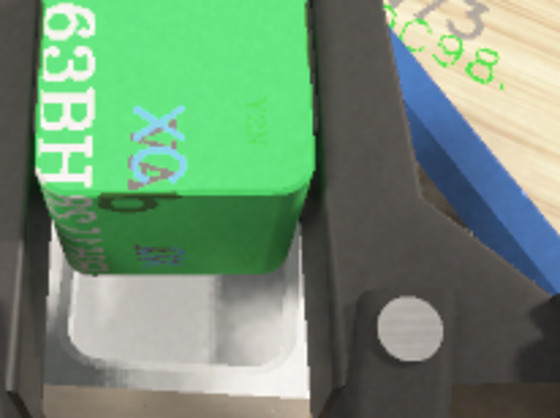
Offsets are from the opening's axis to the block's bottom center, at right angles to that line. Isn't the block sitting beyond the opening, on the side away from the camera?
Yes
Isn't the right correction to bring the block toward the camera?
Yes
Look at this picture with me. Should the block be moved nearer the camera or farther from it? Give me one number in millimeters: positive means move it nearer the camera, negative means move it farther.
+3.2 mm
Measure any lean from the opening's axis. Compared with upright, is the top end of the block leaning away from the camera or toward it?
toward
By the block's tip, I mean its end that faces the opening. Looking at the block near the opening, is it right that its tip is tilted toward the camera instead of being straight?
No
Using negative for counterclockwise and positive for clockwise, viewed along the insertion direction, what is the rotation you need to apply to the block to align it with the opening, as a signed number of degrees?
+4°
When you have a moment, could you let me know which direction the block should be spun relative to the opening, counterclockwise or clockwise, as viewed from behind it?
Clockwise
